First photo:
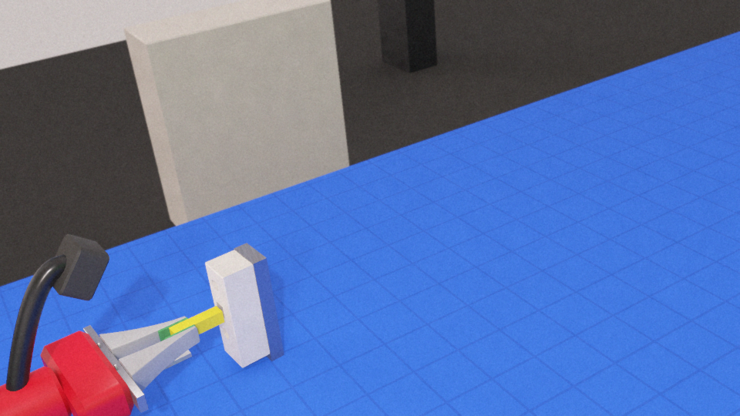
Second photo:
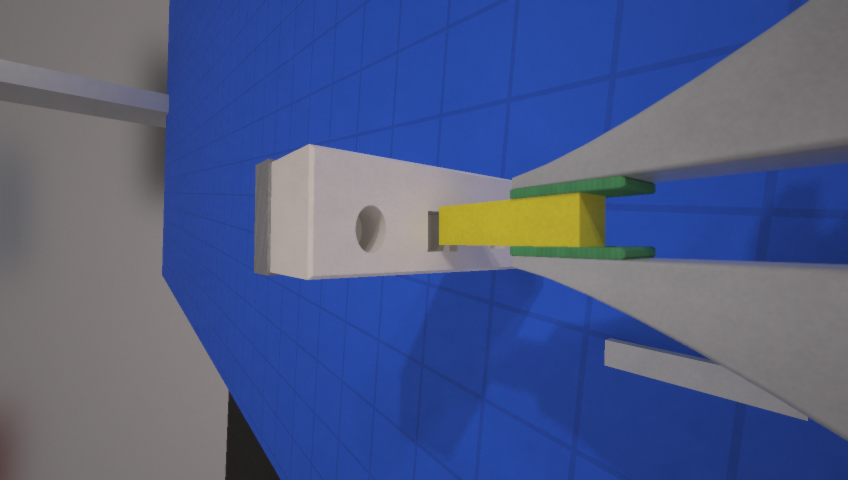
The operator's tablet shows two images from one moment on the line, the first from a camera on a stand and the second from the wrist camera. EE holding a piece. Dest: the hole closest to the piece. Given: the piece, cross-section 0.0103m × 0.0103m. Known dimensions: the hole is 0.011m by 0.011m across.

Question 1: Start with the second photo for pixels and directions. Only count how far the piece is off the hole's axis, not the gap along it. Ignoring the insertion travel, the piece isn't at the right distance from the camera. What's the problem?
It's too far from the camera.
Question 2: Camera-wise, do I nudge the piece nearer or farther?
nearer
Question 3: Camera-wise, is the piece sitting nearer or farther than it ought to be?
farther
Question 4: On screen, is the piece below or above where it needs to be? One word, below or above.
above
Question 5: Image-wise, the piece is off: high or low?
High
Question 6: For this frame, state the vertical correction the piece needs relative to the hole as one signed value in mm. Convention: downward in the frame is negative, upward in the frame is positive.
-1 mm
